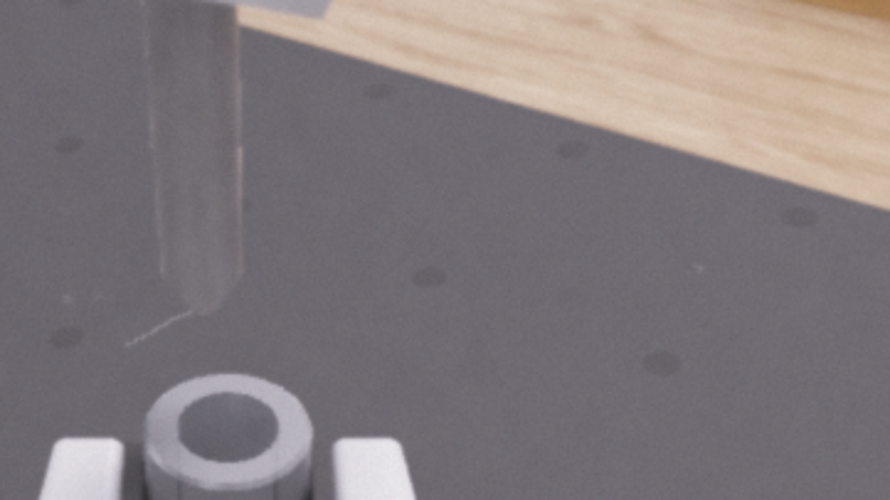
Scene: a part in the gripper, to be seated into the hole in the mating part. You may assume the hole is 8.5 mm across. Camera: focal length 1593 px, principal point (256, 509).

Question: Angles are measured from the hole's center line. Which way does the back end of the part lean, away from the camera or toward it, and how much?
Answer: Toward the camera, 2.0 degrees.

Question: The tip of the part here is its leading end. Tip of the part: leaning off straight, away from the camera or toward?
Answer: Away

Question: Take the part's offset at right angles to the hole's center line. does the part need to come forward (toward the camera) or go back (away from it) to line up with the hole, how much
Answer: forward, 7 mm

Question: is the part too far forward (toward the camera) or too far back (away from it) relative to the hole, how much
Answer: too far back, 7 mm

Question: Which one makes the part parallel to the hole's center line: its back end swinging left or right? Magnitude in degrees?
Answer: 1.3° right
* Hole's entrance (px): (227, 426)
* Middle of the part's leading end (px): (203, 306)
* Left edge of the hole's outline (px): (175, 427)
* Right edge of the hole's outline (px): (279, 426)
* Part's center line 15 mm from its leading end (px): (196, 152)
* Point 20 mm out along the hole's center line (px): (227, 226)
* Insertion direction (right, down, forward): [-0.01, 0.69, 0.72]
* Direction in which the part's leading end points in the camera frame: [0.01, 0.66, 0.75]
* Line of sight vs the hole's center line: 46.6°
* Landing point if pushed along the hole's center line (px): (204, 372)
